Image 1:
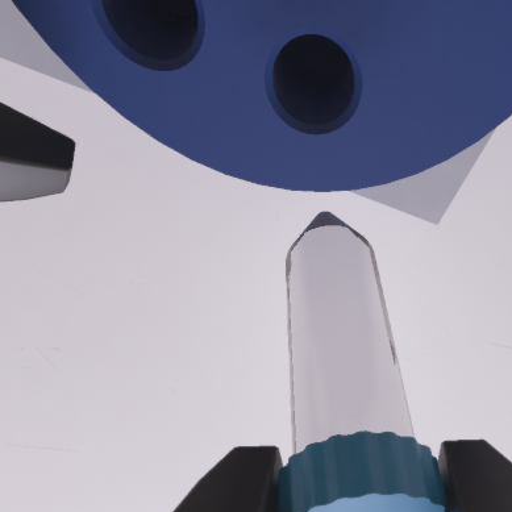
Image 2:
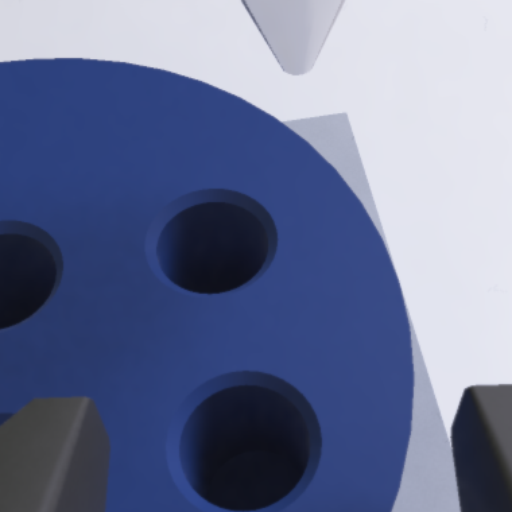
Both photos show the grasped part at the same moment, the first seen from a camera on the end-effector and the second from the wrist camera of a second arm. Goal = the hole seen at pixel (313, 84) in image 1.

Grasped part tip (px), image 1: (325, 220)
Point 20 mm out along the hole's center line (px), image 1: (313, 115)
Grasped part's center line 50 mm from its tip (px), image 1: (341, 350)
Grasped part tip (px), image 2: (297, 64)
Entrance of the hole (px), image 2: (211, 240)
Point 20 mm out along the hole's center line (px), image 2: (198, 174)
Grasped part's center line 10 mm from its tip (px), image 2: (295, 11)
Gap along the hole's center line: 32 mm
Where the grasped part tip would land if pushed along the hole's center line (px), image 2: (297, 186)
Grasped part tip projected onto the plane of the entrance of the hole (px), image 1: (324, 163)

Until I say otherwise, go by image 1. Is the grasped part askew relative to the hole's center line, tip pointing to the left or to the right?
Left

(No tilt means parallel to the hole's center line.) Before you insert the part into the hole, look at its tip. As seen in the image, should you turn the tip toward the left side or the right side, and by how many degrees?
The right side, 4 degrees

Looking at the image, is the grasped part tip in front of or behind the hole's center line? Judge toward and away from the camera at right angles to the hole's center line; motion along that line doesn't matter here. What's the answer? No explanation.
Behind

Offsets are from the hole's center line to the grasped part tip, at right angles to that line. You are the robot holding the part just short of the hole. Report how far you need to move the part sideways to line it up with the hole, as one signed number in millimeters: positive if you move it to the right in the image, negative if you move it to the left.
-3 mm

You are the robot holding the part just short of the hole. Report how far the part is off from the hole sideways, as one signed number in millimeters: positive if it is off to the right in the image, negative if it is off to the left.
+3 mm

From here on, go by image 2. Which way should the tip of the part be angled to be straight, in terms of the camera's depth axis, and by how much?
Away from the camera, 3°

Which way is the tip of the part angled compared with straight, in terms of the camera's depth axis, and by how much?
Toward the camera, 3°
